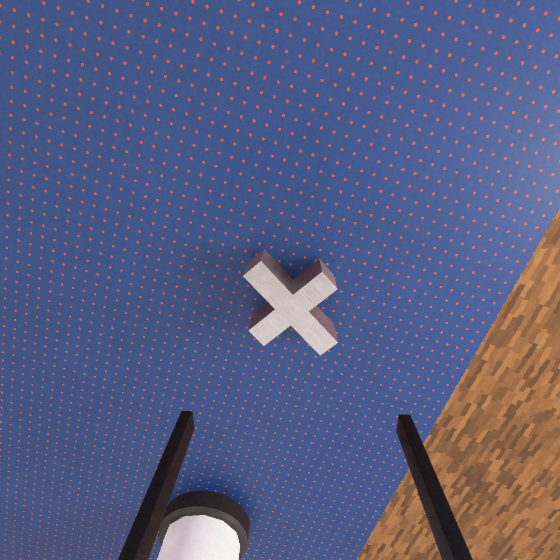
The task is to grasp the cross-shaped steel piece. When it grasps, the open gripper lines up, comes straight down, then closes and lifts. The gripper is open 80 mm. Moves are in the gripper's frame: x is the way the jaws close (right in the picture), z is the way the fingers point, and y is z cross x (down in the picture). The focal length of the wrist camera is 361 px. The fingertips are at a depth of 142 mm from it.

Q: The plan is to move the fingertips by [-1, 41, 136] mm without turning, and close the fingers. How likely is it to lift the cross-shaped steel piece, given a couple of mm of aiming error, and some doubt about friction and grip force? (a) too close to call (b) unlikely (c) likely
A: b

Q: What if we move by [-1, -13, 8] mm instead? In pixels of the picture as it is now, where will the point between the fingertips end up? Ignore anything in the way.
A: [292, 380]

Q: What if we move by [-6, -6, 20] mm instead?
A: [281, 378]

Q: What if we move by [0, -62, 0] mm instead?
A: [294, 272]

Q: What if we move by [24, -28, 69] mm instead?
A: [337, 288]

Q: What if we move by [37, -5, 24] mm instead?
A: [377, 374]

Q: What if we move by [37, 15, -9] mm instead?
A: [392, 471]

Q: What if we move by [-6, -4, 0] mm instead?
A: [280, 413]
